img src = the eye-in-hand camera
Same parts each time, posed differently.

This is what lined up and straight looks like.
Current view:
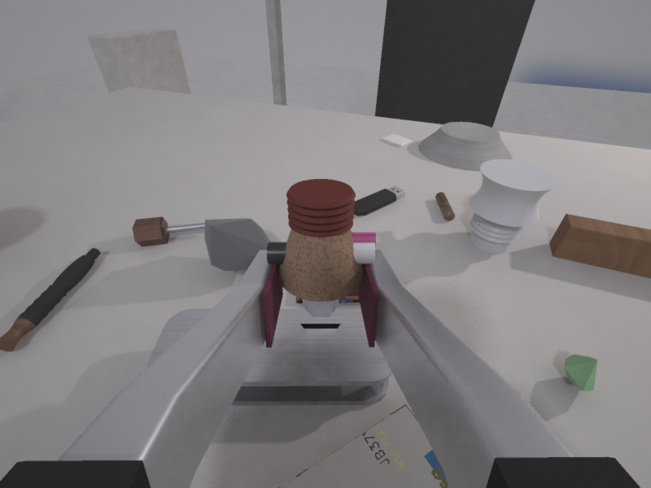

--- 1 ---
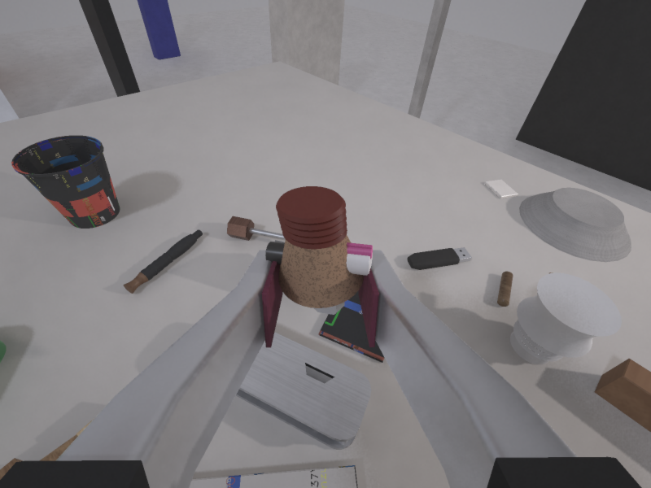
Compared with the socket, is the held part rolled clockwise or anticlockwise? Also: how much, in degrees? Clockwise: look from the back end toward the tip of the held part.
Anticlockwise, 11 degrees

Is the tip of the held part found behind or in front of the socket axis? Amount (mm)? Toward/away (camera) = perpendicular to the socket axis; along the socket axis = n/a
Behind, 4.1 mm
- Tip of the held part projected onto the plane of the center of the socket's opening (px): [321, 367]
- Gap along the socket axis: 56.9 mm

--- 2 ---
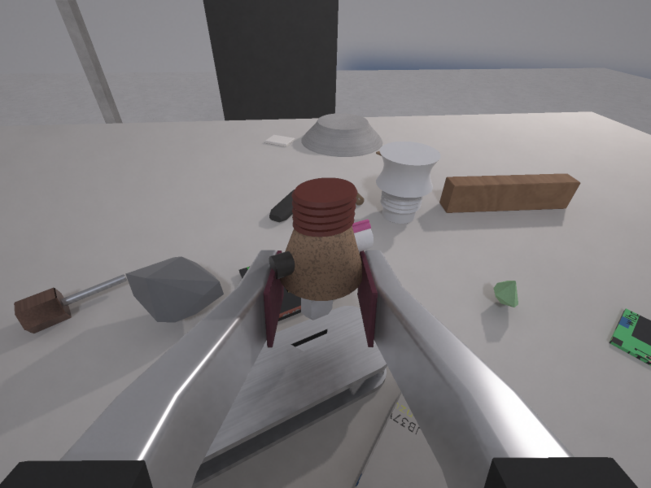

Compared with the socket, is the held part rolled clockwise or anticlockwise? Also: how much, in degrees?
Anticlockwise, 1 degree

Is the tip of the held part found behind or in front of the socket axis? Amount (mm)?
Behind, 3.4 mm
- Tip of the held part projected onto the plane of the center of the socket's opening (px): [319, 334]
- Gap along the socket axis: 13.9 mm
